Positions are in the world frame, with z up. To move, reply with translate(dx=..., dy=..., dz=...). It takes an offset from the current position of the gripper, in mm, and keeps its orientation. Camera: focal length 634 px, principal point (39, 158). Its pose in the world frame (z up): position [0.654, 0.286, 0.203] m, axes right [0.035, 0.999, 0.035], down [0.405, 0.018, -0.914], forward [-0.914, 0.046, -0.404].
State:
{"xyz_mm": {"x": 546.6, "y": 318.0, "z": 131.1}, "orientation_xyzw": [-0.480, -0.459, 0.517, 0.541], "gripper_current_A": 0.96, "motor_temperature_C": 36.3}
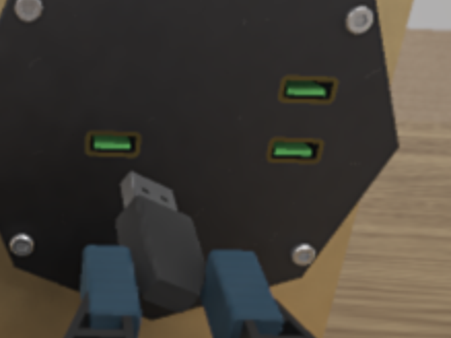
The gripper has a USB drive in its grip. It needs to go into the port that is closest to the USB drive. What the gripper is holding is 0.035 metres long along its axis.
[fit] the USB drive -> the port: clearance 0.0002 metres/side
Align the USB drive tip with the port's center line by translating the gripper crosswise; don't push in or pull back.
translate(dx=-0.3, dy=-6.1, dz=2.1)

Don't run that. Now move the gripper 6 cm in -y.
translate(dx=0.0, dy=-60.0, dz=0.0)
